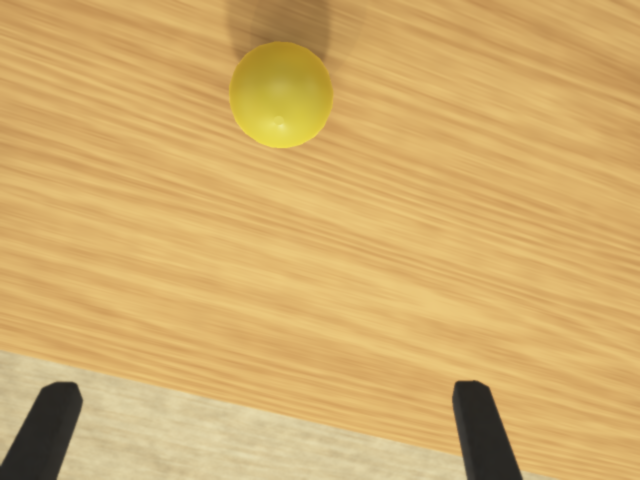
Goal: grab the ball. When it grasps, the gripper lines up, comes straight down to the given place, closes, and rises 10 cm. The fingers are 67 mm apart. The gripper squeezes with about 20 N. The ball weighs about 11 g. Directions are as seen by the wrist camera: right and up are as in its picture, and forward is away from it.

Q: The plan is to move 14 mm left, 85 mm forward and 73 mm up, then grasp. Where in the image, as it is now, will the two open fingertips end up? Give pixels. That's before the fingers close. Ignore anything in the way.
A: (135, 92) and (350, 91)

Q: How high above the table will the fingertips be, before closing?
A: 16 mm

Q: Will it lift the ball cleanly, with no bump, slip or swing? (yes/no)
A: yes

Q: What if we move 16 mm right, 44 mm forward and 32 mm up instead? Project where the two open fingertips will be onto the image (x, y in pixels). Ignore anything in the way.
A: (211, 221) and (482, 220)

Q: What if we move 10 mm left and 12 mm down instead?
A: (25, 461) and (397, 460)

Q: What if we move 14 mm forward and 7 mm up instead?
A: (106, 340) and (438, 339)

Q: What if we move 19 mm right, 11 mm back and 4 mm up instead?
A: (169, 386) and (581, 385)
